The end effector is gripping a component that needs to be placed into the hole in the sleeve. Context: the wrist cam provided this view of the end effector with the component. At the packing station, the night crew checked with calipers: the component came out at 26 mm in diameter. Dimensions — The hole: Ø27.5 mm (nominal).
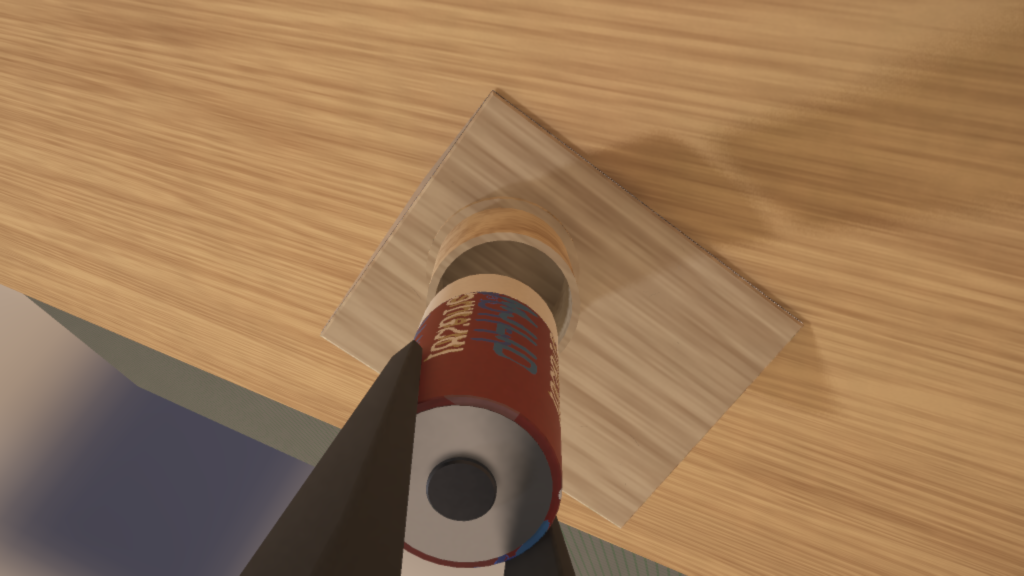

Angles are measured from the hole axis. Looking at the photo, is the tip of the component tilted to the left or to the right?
To the right.

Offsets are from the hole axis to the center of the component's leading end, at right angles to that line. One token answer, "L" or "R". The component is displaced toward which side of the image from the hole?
L

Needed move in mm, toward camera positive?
2.9 mm

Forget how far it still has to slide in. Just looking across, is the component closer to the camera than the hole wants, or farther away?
farther away
